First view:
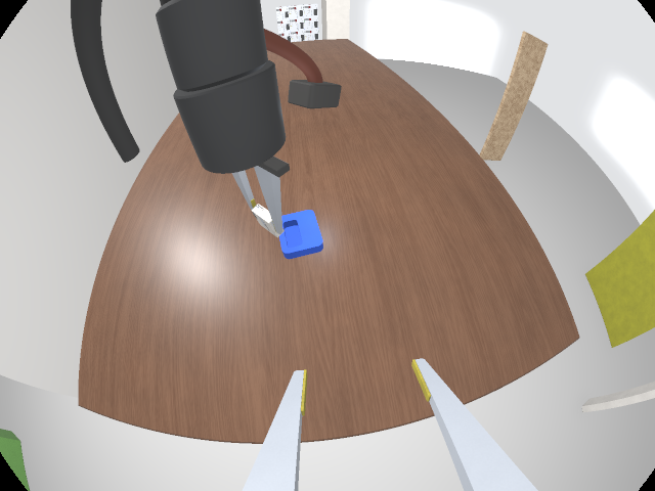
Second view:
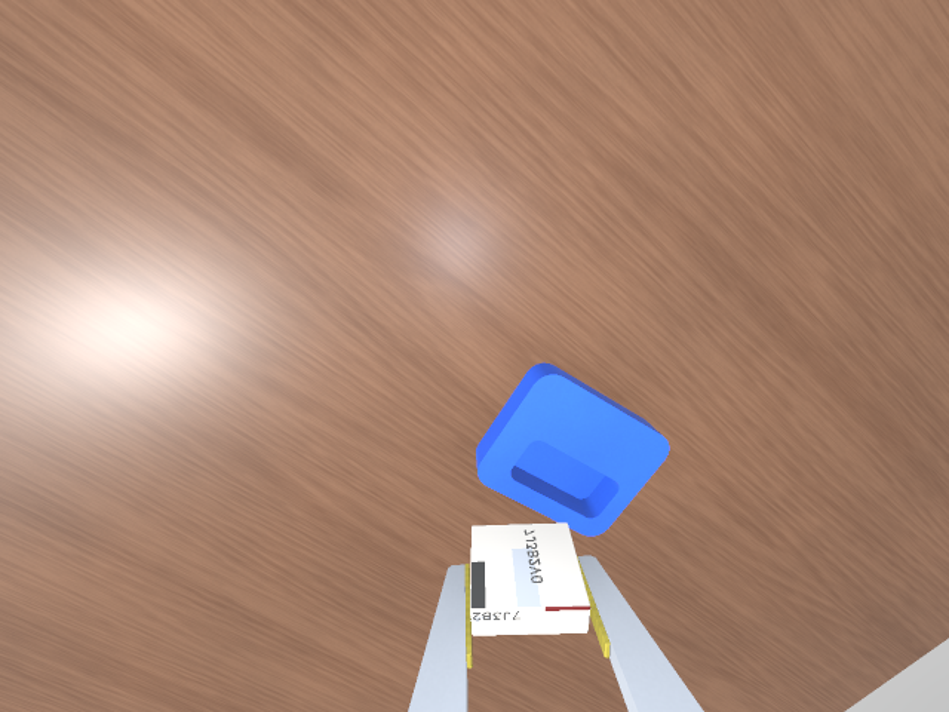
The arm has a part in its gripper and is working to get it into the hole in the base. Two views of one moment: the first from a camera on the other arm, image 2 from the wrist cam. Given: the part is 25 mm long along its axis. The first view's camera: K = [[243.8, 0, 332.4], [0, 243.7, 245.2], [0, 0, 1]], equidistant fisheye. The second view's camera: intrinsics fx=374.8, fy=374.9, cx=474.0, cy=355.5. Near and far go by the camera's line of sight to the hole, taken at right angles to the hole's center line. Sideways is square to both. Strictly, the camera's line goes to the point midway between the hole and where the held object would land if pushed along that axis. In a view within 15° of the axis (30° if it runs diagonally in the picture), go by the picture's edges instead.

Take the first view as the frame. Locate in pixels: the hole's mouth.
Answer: (292, 233)
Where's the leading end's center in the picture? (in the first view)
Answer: (271, 227)
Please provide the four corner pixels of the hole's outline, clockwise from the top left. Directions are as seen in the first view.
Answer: (282, 222), (296, 219), (303, 244), (287, 248)
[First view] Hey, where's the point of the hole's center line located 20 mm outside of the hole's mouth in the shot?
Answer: (289, 221)
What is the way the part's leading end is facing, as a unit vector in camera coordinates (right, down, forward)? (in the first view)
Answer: [0.13, 0.50, 0.86]
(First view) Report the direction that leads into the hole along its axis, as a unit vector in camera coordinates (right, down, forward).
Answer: [0.01, 0.55, 0.84]
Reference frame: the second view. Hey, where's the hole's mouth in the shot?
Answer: (565, 480)
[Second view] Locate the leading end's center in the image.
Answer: (519, 535)
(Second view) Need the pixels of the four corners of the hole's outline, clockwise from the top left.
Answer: (534, 436), (623, 485), (594, 521), (506, 476)
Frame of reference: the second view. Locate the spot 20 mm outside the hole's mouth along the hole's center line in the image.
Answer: (586, 525)
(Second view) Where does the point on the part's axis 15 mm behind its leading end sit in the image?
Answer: (525, 582)
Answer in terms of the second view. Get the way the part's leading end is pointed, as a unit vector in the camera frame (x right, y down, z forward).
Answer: [0.01, -0.39, 0.92]
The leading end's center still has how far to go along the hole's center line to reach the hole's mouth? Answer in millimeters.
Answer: 8.4 mm
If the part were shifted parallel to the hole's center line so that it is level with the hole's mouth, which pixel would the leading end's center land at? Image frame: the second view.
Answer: (515, 516)
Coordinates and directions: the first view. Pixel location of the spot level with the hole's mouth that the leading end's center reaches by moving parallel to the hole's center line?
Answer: (273, 232)
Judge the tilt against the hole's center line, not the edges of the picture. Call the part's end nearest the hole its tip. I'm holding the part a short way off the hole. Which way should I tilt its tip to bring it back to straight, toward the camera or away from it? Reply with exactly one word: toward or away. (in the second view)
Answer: away
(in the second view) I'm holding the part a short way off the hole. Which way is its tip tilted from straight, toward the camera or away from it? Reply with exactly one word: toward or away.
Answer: toward
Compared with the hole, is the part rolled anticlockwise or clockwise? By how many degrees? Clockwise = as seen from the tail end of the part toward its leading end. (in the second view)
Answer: Anticlockwise, 35 deg
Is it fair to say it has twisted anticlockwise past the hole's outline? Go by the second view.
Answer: Yes
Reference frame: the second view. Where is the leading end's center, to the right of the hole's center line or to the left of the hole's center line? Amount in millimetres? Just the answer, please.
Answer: Left, 19.0 mm
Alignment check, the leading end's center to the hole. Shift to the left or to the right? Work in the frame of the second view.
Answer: Right
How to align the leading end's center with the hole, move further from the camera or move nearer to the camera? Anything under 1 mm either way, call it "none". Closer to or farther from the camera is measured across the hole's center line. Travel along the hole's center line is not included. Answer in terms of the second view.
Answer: Nearer
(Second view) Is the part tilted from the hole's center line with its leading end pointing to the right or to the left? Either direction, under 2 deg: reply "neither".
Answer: Right
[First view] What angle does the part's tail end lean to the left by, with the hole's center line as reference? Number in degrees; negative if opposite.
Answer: +7
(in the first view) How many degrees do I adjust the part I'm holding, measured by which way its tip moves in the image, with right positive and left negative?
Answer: -7°
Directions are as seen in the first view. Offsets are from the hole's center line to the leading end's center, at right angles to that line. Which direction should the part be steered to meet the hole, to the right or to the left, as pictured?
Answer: It should be steered to the right.
